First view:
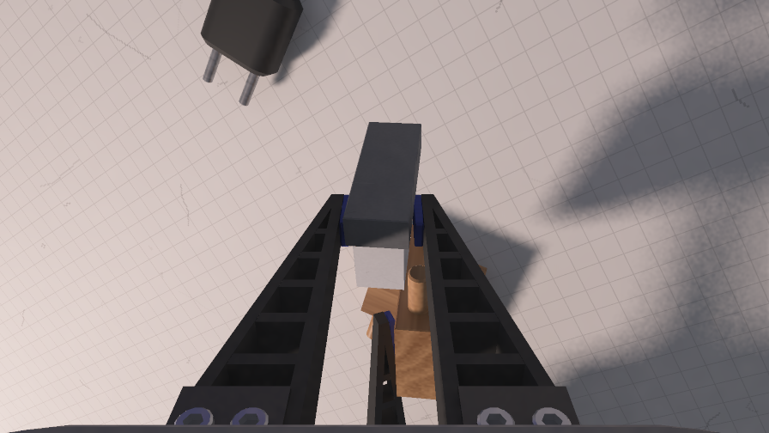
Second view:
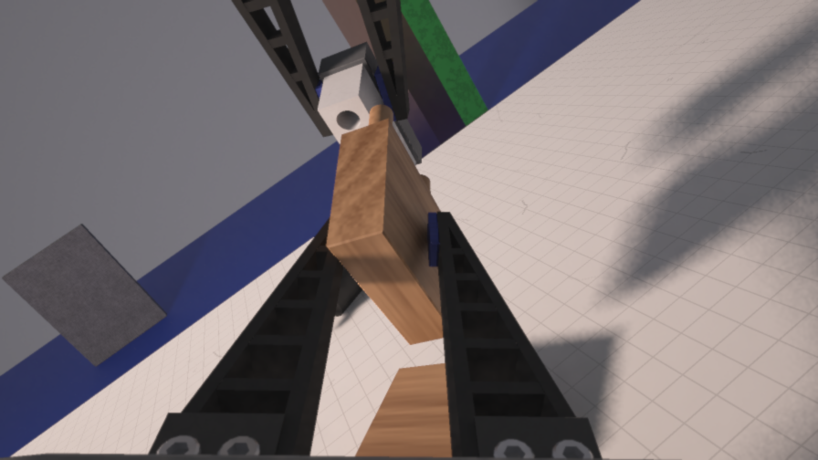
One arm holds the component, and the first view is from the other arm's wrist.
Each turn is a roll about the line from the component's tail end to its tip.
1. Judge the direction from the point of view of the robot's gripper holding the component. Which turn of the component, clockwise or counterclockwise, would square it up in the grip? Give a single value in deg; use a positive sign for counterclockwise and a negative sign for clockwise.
-24

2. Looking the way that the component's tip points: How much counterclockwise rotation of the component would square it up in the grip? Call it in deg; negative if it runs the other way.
-24

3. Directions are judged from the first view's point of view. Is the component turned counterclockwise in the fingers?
No

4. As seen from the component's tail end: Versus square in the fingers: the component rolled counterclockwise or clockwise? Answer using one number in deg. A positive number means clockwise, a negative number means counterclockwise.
-24
